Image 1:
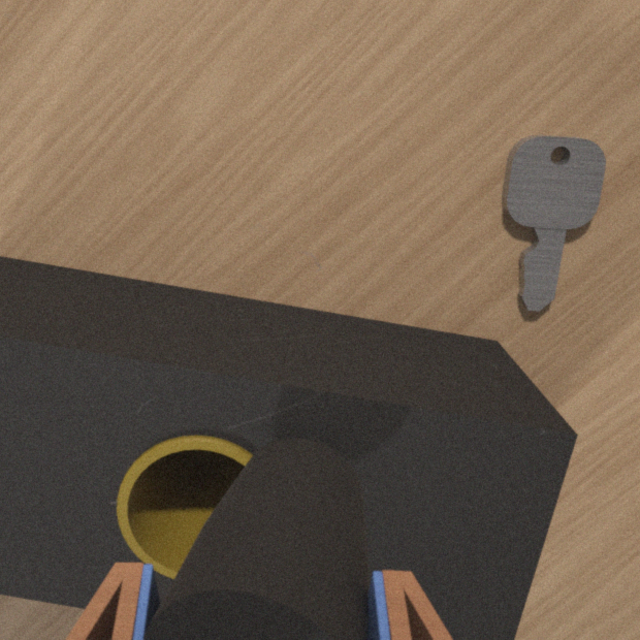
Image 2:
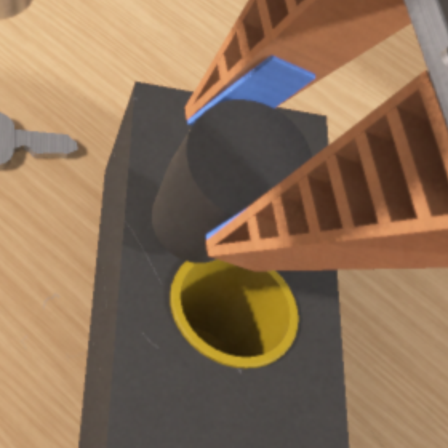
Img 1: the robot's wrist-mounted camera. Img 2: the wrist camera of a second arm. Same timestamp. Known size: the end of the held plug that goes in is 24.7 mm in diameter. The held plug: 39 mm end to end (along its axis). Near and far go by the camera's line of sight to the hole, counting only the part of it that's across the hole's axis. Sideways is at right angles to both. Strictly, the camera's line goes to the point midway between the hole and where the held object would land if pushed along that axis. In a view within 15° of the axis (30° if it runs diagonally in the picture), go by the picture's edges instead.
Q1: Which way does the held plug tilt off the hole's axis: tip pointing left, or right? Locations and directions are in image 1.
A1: right

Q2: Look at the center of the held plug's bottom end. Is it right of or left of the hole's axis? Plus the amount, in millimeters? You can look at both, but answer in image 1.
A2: right, 17.4 mm

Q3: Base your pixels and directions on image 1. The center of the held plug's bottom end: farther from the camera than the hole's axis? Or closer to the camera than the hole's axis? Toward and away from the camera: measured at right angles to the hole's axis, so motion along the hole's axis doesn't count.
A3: closer

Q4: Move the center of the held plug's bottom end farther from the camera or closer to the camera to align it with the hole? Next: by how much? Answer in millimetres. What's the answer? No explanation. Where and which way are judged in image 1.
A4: farther, 9.3 mm

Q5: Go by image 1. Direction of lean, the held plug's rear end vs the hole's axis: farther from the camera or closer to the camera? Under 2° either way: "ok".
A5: ok
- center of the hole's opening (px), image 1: (198, 514)
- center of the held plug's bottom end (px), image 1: (301, 493)
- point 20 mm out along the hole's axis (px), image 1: (185, 595)
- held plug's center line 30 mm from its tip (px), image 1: (262, 632)
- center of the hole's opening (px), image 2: (235, 304)
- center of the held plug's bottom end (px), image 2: (194, 221)
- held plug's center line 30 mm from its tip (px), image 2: (236, 174)
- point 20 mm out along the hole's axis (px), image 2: (261, 261)
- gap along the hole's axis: 6.3 mm
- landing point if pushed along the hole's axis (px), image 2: (187, 234)
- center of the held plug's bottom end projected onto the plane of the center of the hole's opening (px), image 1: (300, 472)
